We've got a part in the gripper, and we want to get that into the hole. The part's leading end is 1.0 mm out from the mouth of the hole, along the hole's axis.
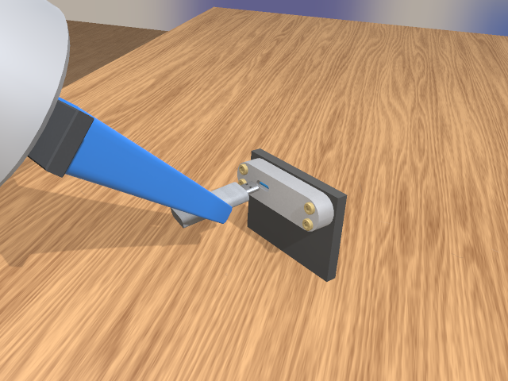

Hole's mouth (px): x=262, y=186
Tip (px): x=255, y=185
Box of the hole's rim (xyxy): [256, 180, 268, 191]
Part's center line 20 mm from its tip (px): x=217, y=201
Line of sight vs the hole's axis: 54°
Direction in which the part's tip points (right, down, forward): [0.87, -0.36, 0.33]
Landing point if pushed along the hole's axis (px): x=257, y=184
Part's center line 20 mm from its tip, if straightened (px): x=220, y=196
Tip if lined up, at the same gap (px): x=261, y=186
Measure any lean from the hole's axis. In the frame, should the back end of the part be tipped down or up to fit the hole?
up
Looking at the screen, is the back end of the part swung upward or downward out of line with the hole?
downward
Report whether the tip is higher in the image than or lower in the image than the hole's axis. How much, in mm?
1 mm higher
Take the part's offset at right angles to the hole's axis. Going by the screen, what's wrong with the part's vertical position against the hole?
It's high
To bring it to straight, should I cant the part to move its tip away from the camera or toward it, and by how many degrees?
Tip away from the camera, 16°
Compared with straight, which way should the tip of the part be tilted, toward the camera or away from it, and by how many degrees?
Away from the camera, 16°
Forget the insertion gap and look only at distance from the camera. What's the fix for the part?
Move it toward the camera.
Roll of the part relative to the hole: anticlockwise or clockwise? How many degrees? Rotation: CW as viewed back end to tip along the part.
5° anticlockwise
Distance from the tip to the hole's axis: 4 mm
